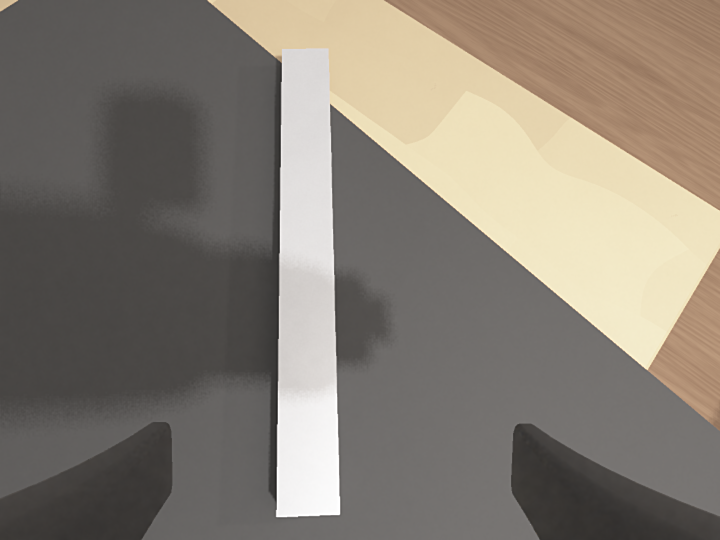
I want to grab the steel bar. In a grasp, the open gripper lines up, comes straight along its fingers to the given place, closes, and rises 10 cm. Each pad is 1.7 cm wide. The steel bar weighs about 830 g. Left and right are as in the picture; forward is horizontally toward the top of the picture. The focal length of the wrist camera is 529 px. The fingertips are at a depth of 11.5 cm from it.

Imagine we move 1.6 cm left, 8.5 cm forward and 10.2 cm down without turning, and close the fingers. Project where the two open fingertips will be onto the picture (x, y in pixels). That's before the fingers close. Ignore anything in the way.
[227, 255] and [391, 257]

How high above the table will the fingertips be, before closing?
1.8 cm

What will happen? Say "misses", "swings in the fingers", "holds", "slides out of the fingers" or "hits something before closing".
holds
